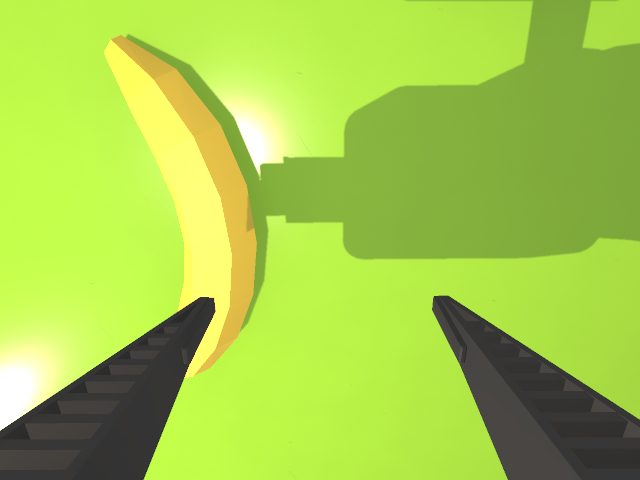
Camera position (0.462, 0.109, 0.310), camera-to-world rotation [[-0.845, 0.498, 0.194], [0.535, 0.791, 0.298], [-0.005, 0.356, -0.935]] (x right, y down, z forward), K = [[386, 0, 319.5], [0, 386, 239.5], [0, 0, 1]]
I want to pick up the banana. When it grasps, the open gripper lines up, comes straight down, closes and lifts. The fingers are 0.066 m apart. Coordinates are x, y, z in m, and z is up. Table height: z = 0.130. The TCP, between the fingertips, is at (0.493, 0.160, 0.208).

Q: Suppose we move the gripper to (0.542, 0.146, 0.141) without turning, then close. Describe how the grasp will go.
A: It's held firmly, and lifts cleanly.

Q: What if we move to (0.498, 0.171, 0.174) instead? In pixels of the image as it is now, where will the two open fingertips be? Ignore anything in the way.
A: (244, 288) and (411, 286)

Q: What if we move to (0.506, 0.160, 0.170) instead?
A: (213, 271) and (377, 270)
